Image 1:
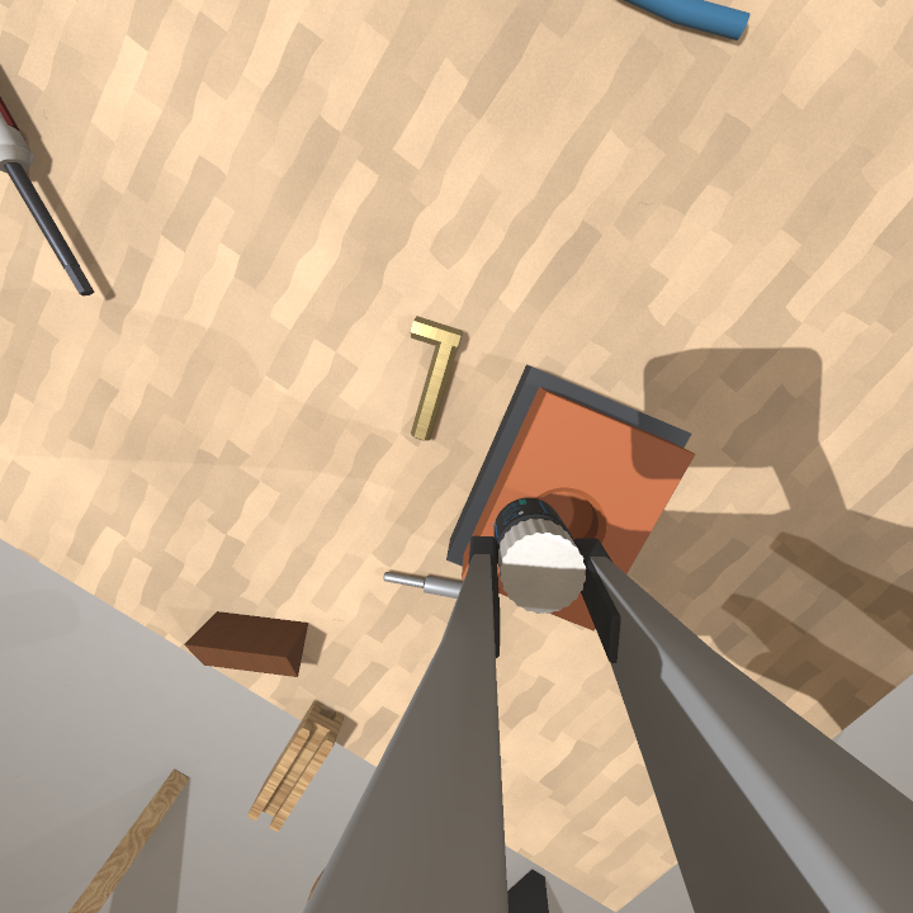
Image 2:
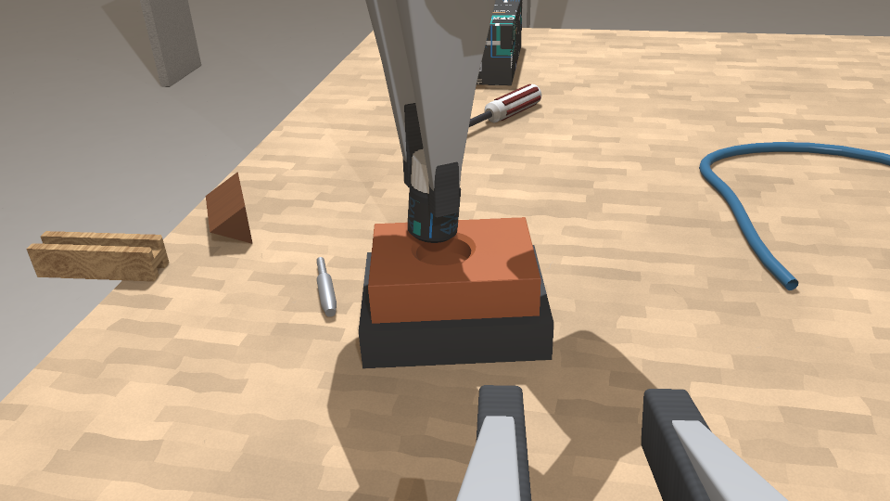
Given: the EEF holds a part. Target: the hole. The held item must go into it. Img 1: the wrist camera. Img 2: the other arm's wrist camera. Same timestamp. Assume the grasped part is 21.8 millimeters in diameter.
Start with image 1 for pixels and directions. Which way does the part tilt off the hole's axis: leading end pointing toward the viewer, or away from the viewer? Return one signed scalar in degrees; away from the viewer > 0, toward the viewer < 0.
6
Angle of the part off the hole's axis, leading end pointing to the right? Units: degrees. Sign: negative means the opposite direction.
-3
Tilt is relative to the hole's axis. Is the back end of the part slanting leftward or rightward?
It slants rightward.
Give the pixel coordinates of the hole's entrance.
x=563, y=527
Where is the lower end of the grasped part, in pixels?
x=527, y=529
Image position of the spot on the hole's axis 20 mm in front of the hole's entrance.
x=575, y=557
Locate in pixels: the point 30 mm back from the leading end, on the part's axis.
x=539, y=565
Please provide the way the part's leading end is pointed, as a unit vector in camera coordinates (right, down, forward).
[0.06, -0.14, 0.99]
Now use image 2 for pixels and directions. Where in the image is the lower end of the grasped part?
x=432, y=232
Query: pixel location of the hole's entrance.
x=443, y=247
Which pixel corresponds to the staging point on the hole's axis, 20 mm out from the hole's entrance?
x=441, y=206
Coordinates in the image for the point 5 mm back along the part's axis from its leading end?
x=432, y=222
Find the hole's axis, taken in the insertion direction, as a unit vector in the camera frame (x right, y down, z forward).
[0.03, 0.85, 0.53]
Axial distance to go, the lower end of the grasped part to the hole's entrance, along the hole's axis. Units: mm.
1.1 mm
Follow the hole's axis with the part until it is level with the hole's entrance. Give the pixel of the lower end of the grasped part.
x=432, y=235
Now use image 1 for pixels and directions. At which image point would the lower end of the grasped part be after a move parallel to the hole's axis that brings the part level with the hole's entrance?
x=526, y=527
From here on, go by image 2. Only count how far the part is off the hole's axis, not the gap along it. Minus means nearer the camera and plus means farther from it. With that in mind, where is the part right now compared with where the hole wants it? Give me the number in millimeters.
+10.7 mm
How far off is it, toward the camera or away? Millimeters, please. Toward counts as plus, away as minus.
-10.7 mm
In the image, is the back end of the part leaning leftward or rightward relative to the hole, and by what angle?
Rightward, 6°
